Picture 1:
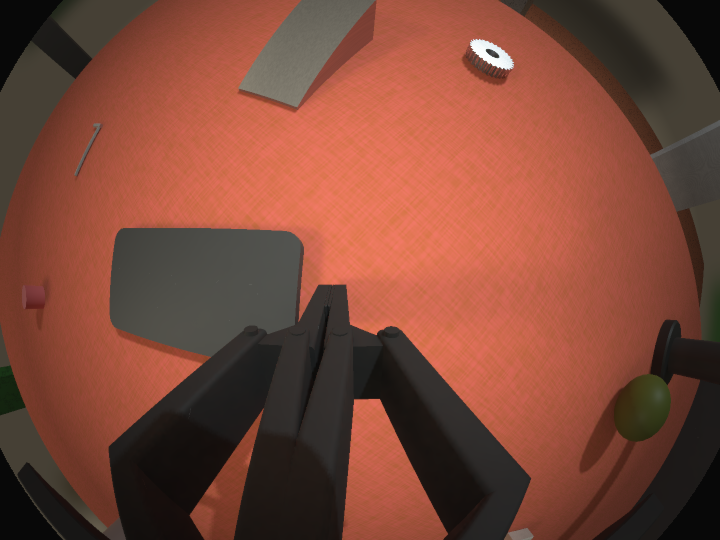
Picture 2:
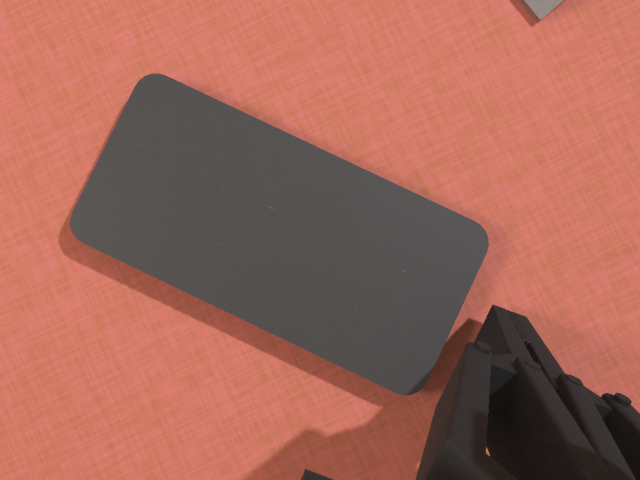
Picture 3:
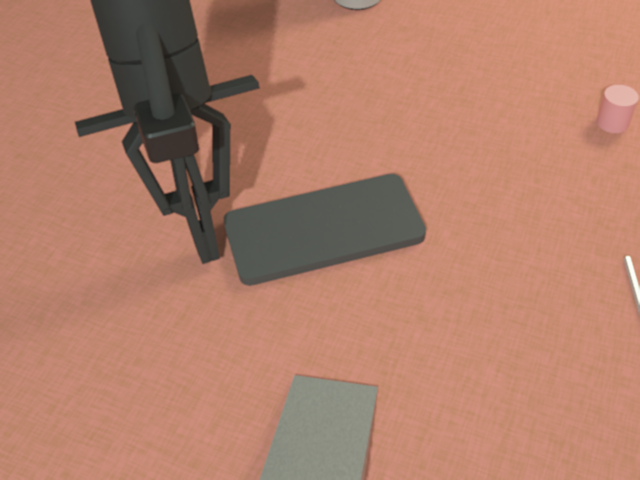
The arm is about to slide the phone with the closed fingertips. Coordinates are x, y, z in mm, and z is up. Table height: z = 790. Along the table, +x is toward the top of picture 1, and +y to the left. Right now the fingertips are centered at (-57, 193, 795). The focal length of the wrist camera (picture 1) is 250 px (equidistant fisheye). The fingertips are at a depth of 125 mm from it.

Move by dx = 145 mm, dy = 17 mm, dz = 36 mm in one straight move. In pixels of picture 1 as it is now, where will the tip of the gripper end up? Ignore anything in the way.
(308, 42)

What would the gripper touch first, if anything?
Nothing

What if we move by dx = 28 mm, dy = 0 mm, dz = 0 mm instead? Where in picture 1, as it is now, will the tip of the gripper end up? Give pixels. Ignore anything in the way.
(333, 248)
